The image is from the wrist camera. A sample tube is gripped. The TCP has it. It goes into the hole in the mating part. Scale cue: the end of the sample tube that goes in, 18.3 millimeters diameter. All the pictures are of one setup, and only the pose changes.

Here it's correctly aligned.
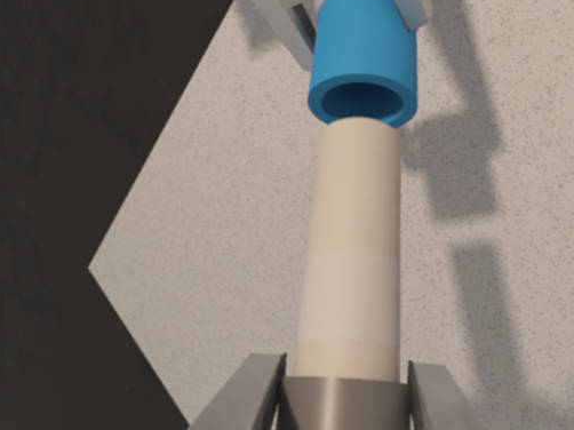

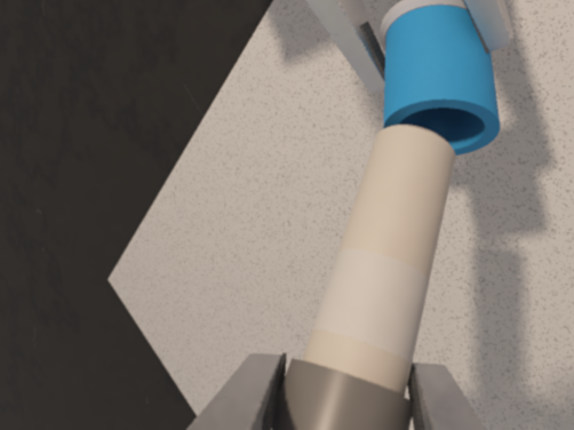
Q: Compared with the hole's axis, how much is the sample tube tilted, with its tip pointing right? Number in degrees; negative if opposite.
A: +14
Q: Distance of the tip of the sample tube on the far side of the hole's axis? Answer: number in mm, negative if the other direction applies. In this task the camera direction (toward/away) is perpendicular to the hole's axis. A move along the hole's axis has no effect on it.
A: +1
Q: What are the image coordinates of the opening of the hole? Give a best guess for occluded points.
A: [440, 130]
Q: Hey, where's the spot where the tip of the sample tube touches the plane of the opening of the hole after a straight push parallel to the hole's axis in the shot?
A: [415, 133]

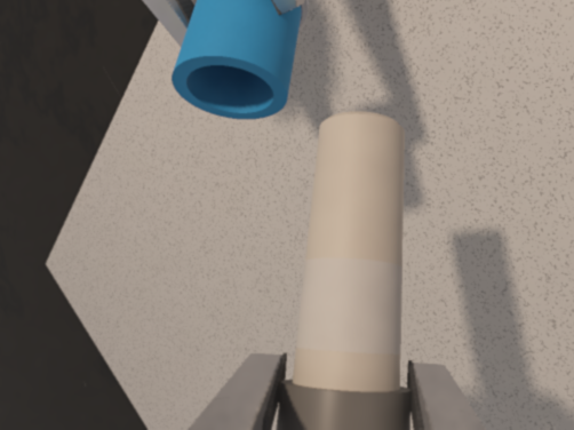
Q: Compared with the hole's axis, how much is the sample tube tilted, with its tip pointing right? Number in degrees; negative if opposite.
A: -1
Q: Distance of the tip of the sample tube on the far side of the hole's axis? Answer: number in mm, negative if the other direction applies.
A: -7
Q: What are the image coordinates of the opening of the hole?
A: [230, 90]
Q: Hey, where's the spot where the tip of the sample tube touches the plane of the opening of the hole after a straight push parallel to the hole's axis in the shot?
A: [364, 94]

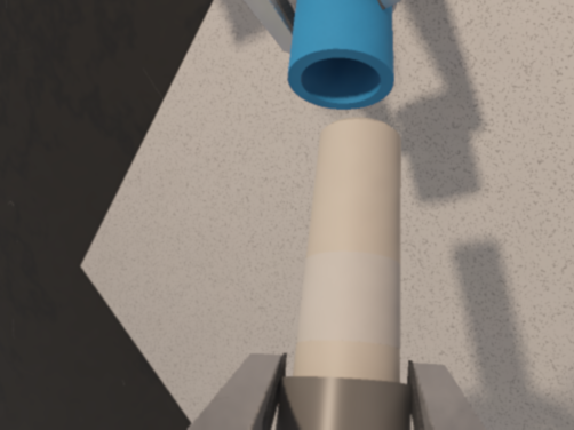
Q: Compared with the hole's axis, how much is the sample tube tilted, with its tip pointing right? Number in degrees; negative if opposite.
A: +2
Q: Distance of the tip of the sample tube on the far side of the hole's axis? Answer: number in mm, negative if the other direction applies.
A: -1
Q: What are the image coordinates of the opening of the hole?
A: [340, 82]
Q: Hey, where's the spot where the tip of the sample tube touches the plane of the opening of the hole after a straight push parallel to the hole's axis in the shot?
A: [361, 81]

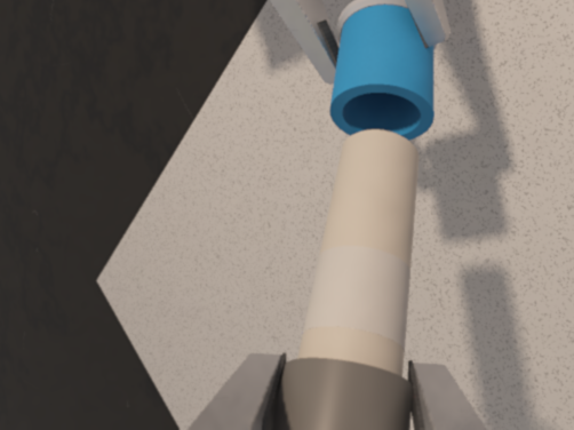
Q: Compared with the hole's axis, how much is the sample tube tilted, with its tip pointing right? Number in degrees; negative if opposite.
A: +3
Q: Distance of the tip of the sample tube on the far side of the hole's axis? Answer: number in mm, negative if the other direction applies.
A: 0
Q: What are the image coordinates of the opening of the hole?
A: [381, 116]
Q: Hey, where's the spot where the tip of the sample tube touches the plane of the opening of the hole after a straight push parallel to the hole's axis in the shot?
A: [383, 116]

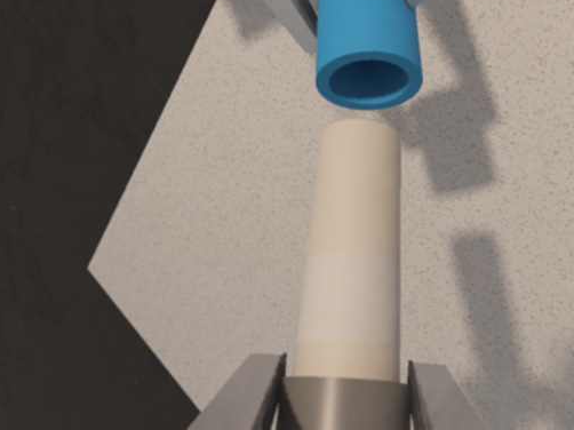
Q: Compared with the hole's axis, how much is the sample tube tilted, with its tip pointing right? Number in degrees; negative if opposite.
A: +4
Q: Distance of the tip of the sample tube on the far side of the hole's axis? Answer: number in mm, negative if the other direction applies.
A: 0
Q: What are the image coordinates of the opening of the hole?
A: [369, 83]
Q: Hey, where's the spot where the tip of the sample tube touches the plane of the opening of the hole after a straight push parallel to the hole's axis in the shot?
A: [359, 83]
